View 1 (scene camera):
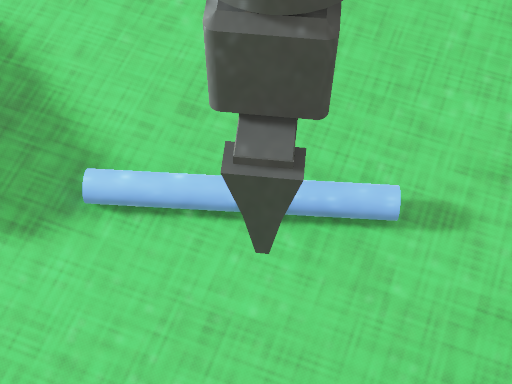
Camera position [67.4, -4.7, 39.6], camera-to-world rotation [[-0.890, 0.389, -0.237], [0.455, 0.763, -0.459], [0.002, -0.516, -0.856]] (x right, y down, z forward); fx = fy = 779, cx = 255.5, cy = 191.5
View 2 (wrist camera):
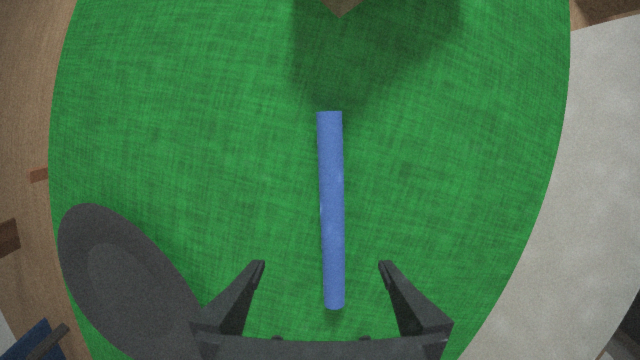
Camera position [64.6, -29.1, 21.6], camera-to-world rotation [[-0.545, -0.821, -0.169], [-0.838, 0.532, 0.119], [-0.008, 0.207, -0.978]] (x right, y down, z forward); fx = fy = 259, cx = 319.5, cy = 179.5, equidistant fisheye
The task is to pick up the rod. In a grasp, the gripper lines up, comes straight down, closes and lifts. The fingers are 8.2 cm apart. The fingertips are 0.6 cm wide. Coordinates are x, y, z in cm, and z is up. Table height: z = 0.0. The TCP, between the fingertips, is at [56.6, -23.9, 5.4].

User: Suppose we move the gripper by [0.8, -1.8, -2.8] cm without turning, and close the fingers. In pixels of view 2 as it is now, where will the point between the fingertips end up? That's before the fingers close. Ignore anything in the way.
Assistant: [334, 229]

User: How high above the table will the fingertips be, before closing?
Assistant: 2.6 cm

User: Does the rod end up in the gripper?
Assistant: No
